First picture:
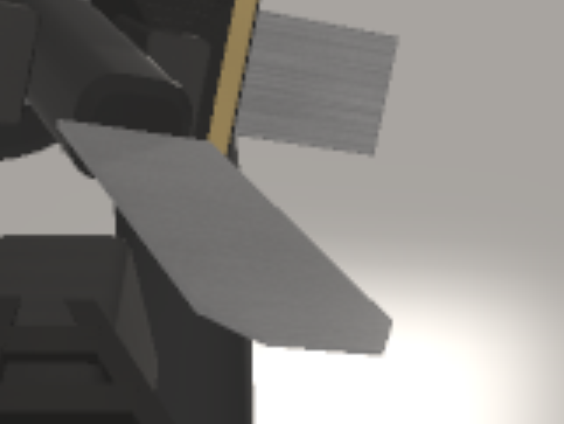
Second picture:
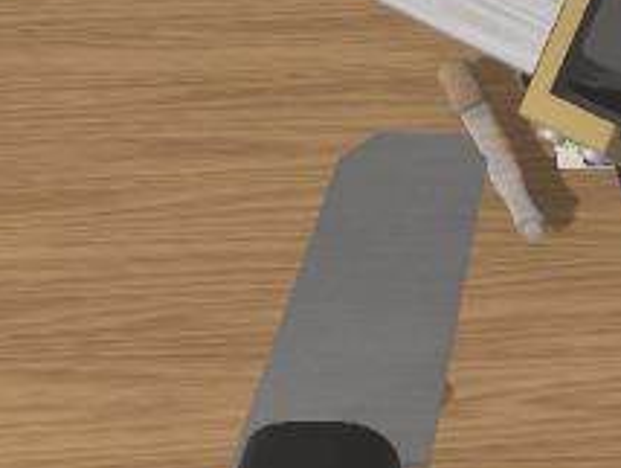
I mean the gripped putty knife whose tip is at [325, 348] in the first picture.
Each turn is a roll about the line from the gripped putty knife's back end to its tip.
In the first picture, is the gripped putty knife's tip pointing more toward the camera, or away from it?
toward

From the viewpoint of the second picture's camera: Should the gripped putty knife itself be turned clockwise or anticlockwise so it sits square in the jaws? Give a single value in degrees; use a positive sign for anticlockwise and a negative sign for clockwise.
0.0

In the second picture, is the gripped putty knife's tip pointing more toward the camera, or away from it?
away
